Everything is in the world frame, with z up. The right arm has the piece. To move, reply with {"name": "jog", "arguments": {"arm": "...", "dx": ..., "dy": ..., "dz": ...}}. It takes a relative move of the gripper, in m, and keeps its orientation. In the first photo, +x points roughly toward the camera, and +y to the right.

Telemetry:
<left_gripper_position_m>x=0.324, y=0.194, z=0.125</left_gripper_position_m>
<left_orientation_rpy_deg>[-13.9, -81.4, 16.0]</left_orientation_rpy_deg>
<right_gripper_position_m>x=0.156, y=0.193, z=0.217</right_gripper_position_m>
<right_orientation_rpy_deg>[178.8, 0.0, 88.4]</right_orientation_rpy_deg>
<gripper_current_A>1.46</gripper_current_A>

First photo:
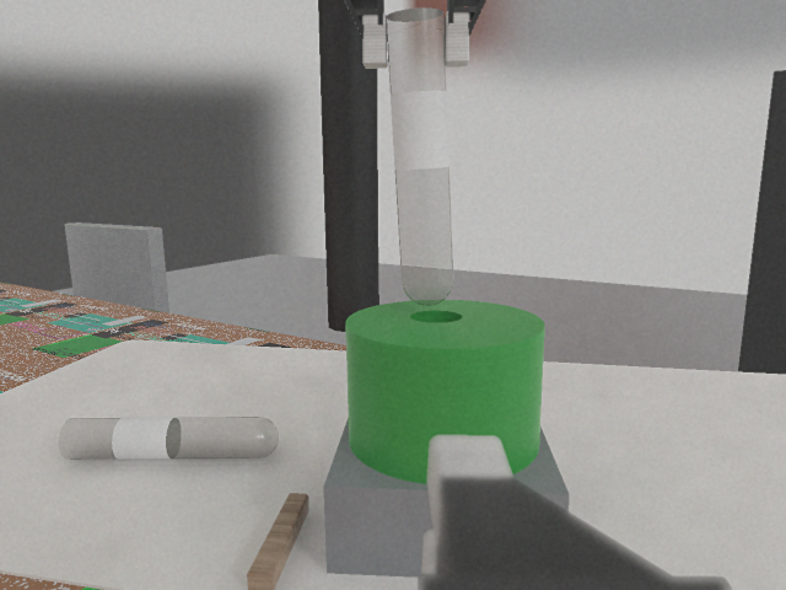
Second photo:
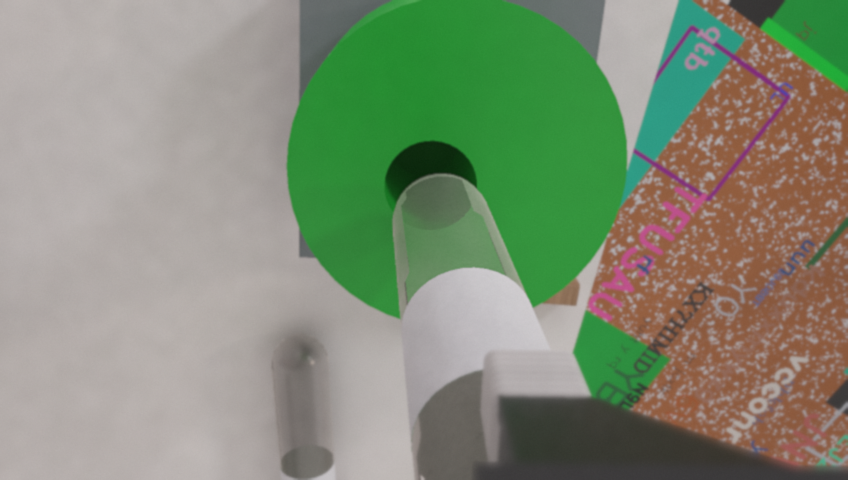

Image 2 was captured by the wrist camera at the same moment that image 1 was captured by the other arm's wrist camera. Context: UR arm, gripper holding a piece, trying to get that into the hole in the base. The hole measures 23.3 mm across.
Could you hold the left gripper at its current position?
{"name": "jog", "arguments": {"arm": "left", "dx": 0.000, "dy": 0.000, "dz": 0.000}}
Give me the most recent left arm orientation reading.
[-13.9, -81.4, 16.0]
